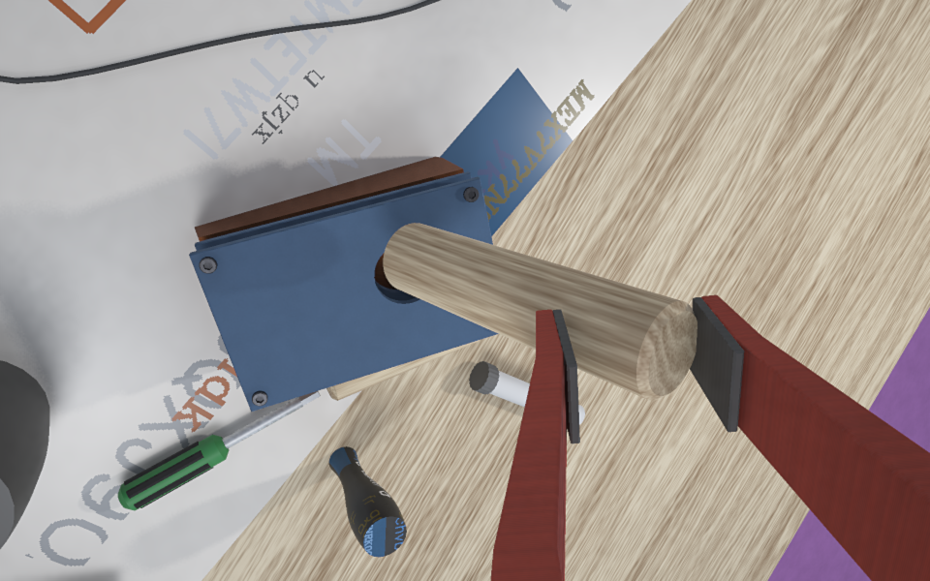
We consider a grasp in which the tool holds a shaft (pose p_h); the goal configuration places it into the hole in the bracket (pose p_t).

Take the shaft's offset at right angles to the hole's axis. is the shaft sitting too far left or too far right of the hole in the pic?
too far left
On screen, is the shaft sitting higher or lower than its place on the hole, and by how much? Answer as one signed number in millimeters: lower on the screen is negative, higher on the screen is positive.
+14 mm
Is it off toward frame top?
Yes
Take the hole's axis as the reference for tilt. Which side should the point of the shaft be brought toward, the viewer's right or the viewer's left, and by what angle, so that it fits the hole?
The viewer's right, 25°
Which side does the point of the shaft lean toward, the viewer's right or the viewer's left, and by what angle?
The viewer's left, 25°
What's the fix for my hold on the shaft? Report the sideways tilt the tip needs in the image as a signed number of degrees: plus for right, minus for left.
25°
